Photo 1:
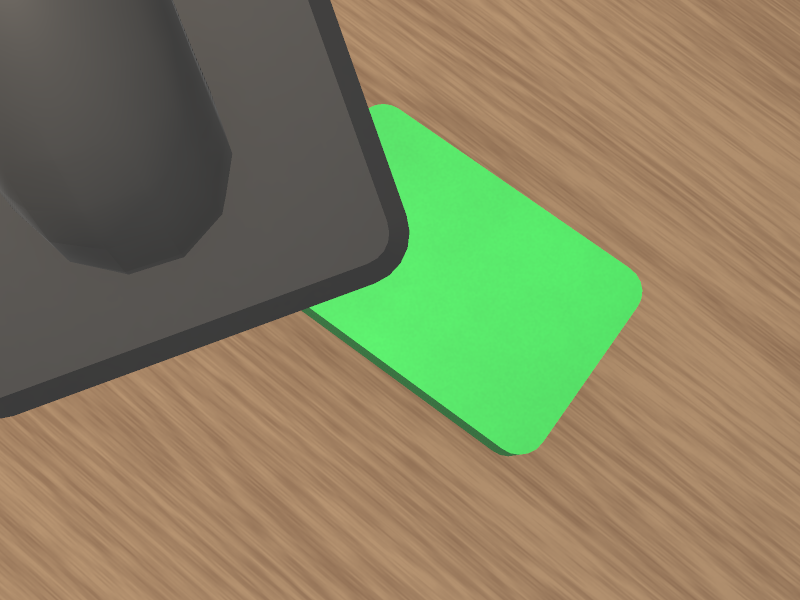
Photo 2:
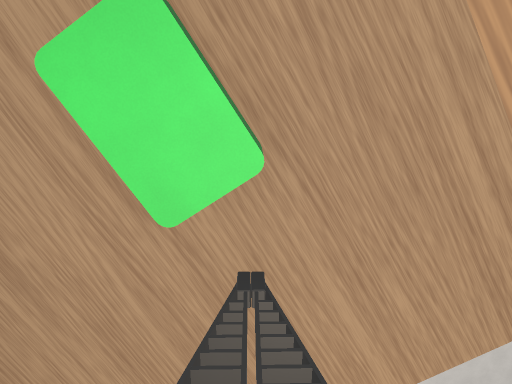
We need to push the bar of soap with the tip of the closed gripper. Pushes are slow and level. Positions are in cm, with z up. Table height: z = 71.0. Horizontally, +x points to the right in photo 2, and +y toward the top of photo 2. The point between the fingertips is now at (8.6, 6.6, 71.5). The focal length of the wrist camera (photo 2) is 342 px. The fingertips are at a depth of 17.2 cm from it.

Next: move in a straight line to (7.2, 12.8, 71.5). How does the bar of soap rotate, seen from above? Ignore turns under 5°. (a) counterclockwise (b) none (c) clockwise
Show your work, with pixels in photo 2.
The push goes from (250, 279) to (218, 157).
In photo 2, it goes mostly up.
The center of mass is at (162, 113). Projected to the push's height, it's at (166, 112).
The push's line passes right of the center of mass.
Pushing up, right of the center of mass, turns it counterclockwise.
Answer: a
